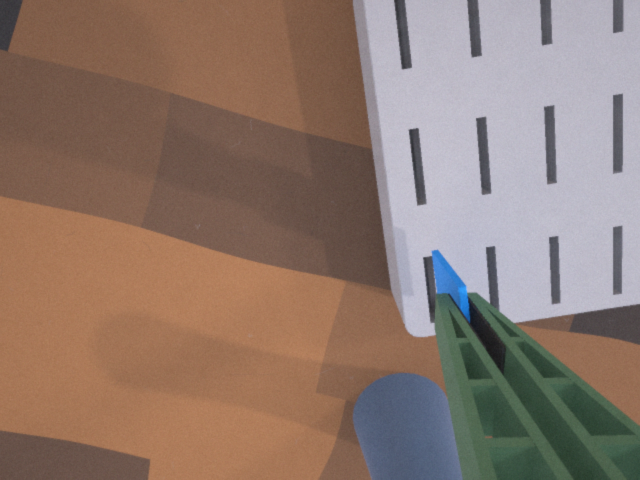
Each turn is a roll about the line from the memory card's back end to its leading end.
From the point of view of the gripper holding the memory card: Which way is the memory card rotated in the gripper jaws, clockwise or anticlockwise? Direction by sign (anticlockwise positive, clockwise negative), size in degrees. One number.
9.7
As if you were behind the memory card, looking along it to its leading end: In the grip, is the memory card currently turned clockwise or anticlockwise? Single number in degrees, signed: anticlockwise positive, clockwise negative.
9.7
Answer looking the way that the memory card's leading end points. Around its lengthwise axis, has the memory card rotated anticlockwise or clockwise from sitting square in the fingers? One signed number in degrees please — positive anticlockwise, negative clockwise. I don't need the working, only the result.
9.7
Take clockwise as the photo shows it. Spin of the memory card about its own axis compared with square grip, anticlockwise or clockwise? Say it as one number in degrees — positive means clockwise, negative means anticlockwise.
-9.7
